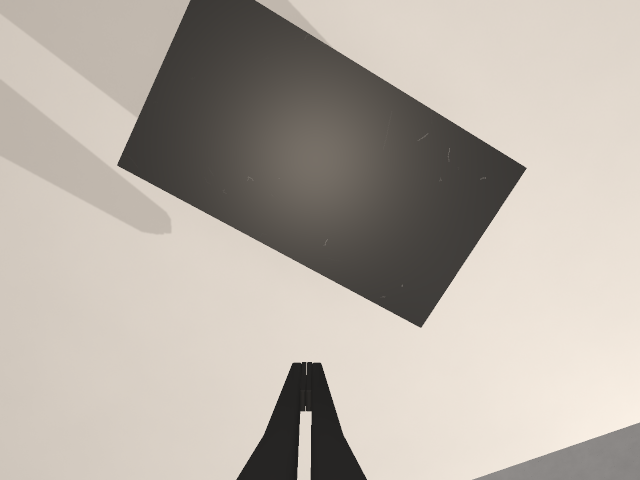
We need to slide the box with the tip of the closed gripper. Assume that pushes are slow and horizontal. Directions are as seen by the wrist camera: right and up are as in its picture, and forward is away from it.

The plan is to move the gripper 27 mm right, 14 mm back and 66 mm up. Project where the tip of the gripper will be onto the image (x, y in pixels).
[381, 195]

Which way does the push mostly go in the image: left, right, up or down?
up

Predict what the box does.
It slides, and turns counterclockwise by about 30° (seen from above).

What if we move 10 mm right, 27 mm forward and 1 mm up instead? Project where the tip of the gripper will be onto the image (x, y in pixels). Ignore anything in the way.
[330, 348]

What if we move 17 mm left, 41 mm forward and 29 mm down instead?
[274, 399]
